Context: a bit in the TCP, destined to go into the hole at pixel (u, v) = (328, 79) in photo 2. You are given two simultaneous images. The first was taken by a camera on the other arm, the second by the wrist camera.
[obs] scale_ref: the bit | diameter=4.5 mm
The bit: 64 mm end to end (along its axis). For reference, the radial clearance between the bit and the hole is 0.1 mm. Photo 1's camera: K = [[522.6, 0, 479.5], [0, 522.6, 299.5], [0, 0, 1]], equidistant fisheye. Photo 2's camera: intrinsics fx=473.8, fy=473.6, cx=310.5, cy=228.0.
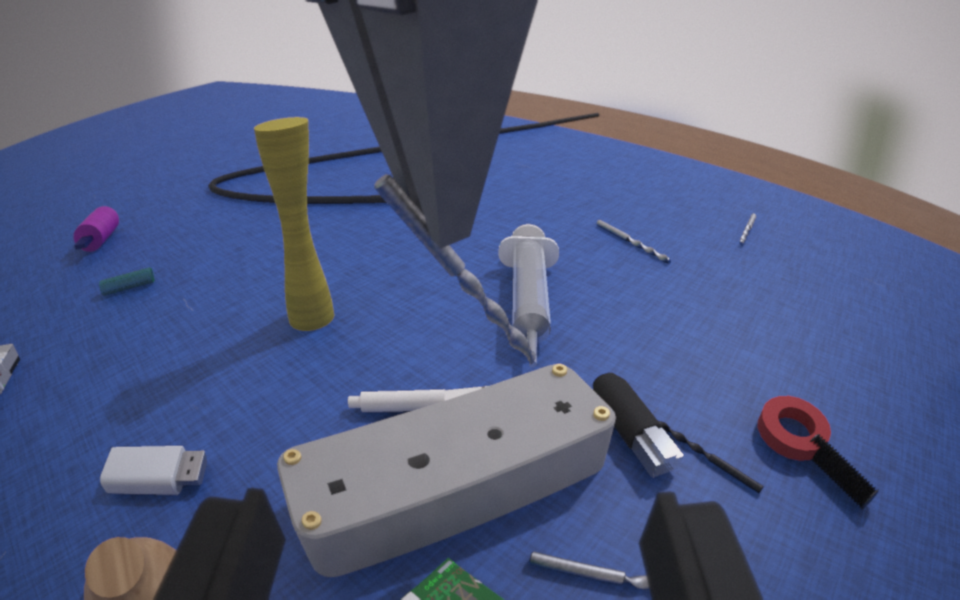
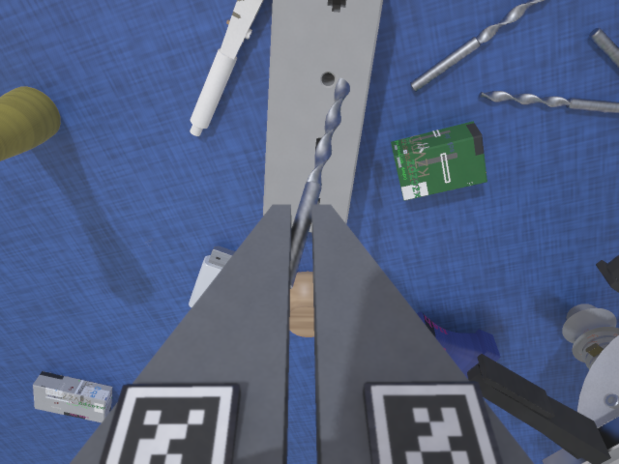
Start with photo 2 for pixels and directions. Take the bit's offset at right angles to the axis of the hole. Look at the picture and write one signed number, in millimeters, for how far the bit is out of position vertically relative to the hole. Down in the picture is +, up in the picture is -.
-7.8 mm

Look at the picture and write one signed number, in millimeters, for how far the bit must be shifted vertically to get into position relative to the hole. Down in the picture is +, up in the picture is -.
+7.8 mm

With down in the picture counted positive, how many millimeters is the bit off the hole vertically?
-7.8 mm

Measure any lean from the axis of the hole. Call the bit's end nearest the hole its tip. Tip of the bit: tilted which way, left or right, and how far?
12° to the right

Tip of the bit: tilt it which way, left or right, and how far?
12° to the left

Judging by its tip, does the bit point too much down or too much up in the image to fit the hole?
up

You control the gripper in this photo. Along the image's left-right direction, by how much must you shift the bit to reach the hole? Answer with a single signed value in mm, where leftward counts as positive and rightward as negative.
+5.5 mm
